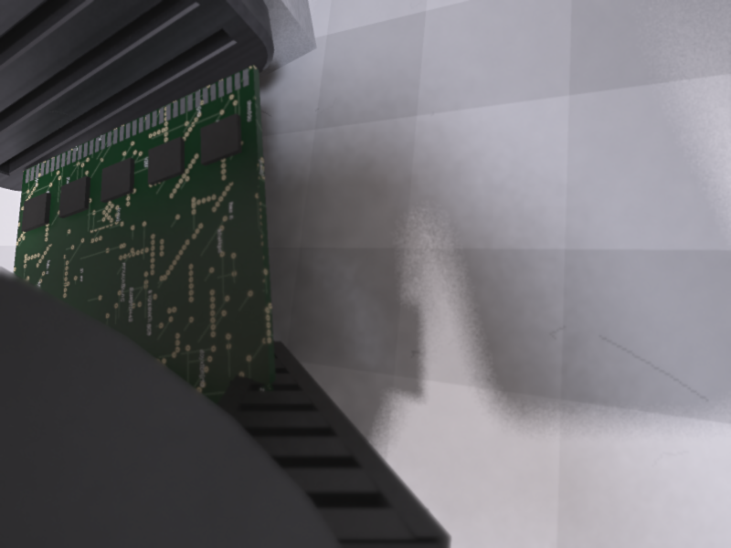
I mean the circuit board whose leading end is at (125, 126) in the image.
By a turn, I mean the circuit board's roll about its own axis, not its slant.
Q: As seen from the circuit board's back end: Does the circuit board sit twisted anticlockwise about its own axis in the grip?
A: Yes
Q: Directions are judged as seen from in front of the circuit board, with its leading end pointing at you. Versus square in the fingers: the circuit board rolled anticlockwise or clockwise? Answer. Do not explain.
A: Clockwise
